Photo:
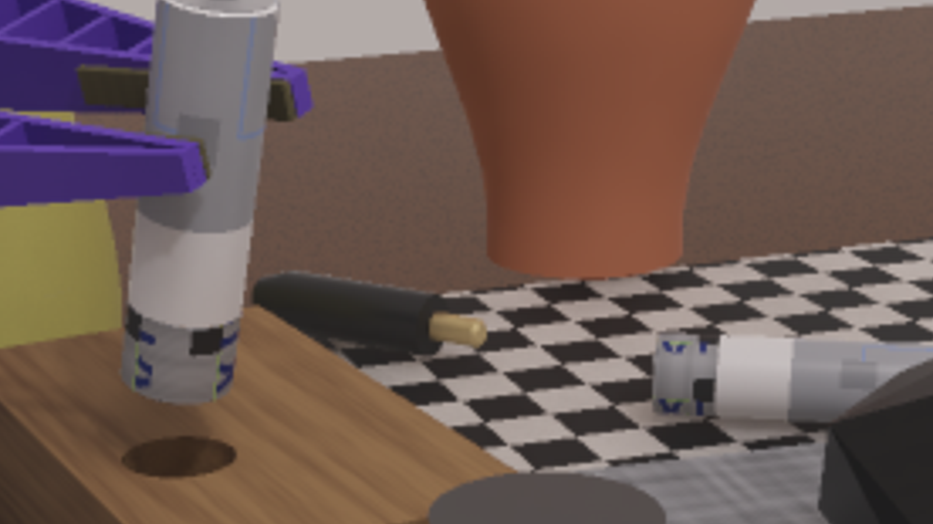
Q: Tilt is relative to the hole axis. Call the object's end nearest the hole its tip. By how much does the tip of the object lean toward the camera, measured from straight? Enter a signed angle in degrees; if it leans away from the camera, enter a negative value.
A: -8°

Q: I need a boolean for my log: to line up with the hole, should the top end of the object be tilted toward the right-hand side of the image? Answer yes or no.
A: no
